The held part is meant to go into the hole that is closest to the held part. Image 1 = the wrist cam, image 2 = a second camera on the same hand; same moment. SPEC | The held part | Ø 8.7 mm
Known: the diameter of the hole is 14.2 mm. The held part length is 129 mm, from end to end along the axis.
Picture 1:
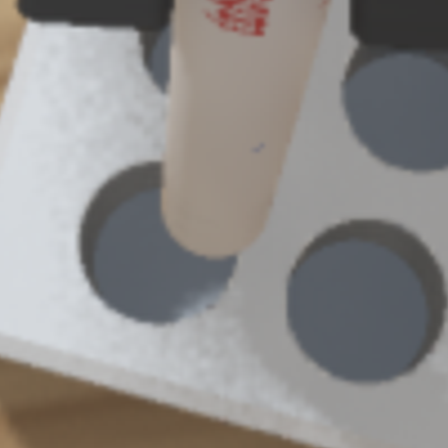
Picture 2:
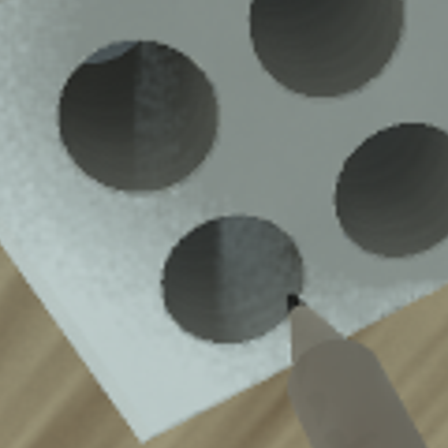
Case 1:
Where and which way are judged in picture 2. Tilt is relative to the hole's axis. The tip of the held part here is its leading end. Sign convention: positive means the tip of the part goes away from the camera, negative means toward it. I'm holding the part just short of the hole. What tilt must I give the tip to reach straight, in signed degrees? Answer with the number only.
-5
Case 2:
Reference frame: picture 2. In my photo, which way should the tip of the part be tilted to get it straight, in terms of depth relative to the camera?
Toward the camera
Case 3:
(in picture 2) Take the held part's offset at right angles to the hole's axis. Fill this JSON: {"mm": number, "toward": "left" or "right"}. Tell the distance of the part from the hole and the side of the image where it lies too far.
{"mm": 4.4, "toward": "right"}
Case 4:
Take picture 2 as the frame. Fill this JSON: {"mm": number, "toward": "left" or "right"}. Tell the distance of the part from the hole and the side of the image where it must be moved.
{"mm": 4.4, "toward": "left"}
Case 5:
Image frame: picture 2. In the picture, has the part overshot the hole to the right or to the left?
It has overshot to the right.
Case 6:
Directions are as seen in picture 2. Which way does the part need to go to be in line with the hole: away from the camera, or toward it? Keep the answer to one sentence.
It needs to go away from the camera.
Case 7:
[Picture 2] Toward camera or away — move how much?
1.4 mm away from the camera.
